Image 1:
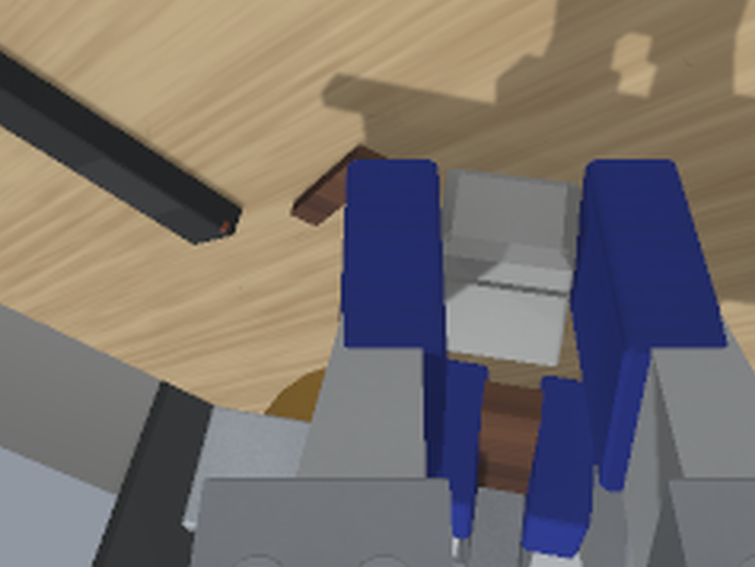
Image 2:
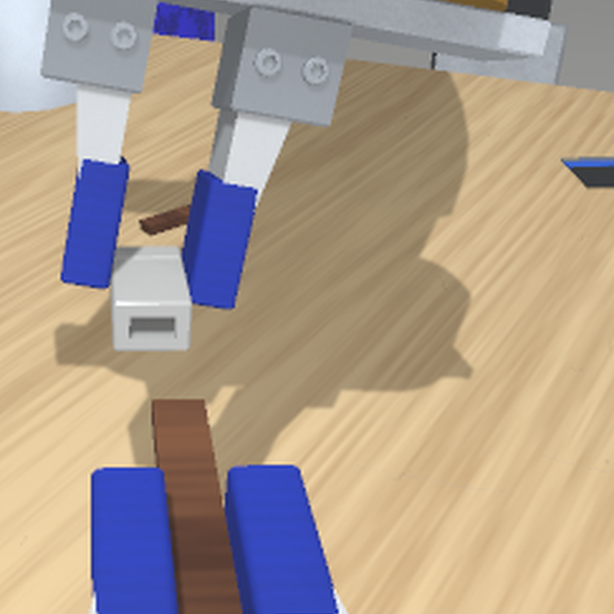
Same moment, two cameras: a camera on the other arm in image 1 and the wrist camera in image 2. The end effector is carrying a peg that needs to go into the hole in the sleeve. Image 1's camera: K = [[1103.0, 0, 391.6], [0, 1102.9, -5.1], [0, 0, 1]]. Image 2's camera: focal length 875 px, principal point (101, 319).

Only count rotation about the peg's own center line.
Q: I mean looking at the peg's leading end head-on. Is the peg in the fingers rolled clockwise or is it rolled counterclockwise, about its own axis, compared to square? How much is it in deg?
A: 0 degrees
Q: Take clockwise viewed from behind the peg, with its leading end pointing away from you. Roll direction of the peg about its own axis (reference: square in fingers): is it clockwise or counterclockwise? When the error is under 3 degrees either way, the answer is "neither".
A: neither
